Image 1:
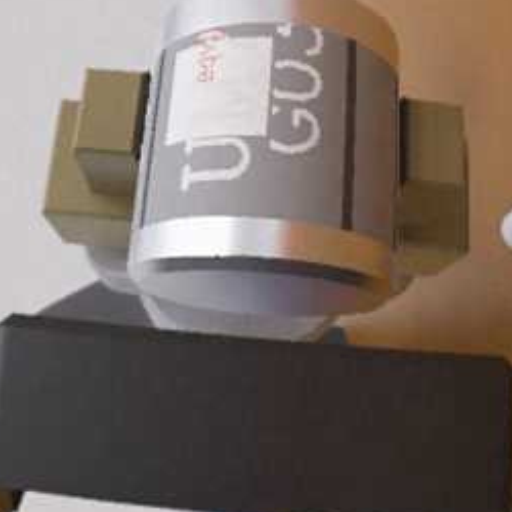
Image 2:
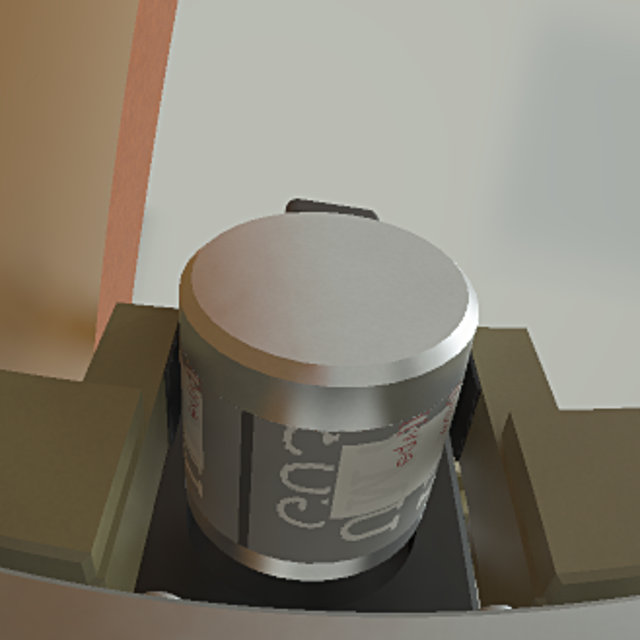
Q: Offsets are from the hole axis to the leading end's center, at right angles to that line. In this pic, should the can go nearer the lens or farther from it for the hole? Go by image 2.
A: Farther

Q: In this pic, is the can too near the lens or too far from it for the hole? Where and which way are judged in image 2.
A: Too near
